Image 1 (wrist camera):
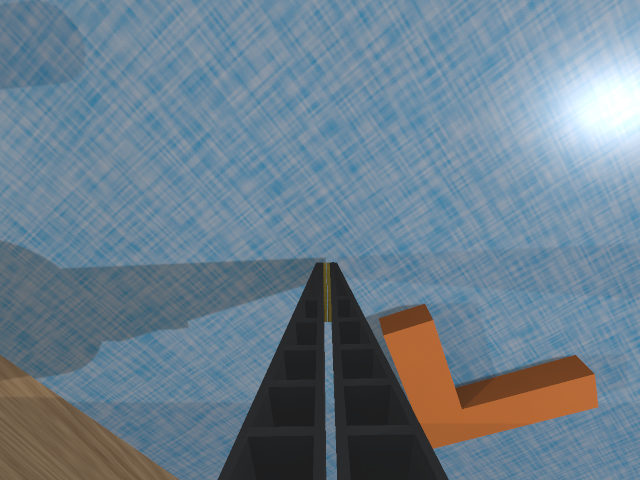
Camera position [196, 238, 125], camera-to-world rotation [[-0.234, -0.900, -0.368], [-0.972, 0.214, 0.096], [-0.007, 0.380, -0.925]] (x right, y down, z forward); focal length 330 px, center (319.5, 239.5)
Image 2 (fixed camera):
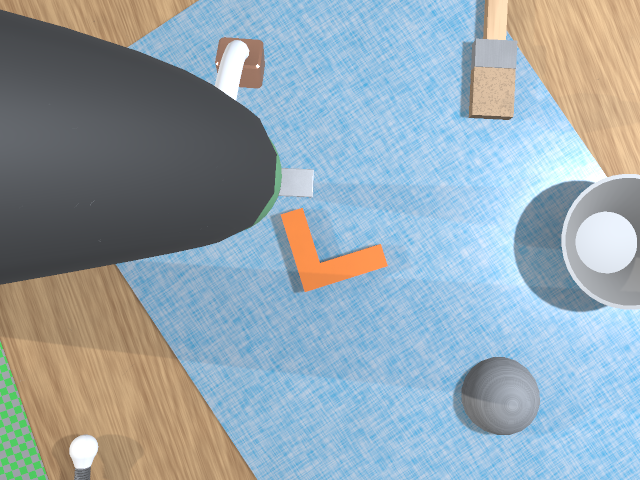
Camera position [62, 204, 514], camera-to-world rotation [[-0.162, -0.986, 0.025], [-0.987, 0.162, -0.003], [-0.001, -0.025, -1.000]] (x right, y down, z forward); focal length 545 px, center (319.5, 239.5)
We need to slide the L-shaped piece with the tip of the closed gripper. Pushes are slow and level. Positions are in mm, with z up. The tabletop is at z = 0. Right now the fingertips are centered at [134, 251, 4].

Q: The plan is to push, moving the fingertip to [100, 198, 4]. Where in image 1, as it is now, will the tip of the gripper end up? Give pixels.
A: [463, 314]

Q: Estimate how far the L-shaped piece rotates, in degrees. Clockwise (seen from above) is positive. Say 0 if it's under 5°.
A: 17

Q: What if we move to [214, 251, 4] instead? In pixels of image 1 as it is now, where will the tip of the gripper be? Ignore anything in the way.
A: [269, 55]

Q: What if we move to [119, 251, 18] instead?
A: [335, 322]

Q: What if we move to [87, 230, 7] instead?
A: [396, 356]

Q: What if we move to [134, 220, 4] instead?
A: [403, 256]

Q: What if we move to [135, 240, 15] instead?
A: [355, 277]
